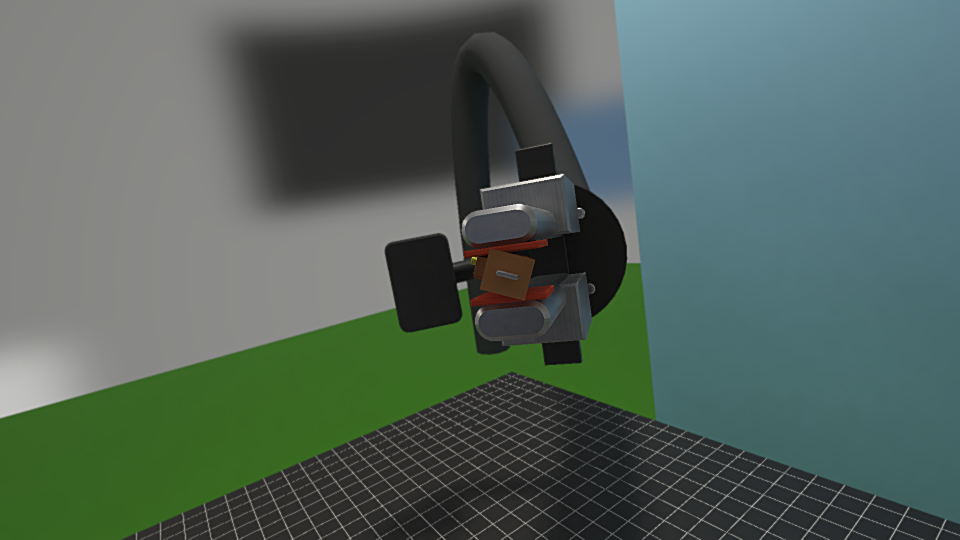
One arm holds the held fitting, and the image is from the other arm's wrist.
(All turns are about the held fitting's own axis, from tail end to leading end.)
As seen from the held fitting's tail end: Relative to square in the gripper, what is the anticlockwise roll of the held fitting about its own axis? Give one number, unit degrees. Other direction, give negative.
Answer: 22
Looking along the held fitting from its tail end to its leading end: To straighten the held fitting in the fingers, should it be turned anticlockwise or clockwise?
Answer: Clockwise
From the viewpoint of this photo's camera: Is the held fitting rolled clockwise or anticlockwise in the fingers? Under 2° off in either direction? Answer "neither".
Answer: Clockwise
